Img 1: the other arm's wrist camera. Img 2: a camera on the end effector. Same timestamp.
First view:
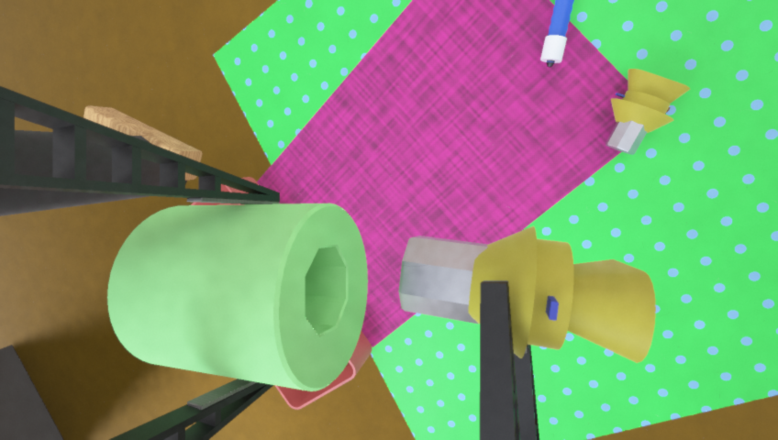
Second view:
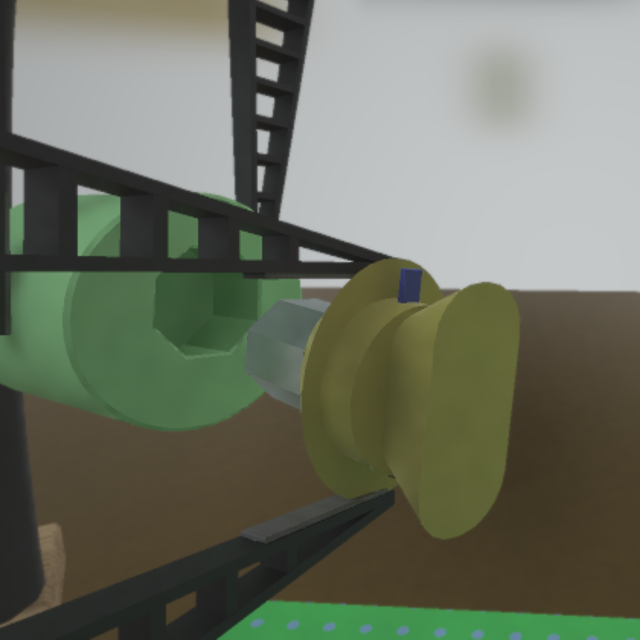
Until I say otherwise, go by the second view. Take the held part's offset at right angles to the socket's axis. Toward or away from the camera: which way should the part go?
Toward the camera

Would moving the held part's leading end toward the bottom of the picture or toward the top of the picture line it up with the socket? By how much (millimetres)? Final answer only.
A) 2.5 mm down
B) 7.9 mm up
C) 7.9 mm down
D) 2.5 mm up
B

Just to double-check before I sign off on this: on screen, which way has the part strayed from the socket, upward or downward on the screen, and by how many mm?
Downward, 7.9 mm

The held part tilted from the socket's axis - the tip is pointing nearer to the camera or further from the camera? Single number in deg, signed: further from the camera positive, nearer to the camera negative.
+5.6

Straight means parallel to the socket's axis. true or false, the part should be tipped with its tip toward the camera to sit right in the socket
true
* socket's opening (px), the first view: (328, 288)
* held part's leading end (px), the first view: (408, 271)
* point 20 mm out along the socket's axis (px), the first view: (389, 293)
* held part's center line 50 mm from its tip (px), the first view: (582, 298)
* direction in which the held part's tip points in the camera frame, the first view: [-0.96, -0.11, 0.26]
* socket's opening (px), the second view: (211, 301)
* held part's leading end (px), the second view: (291, 345)
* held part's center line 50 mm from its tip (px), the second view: (436, 397)
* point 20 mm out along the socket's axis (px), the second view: (263, 307)
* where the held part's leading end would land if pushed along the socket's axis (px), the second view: (230, 336)
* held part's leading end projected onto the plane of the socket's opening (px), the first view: (342, 268)
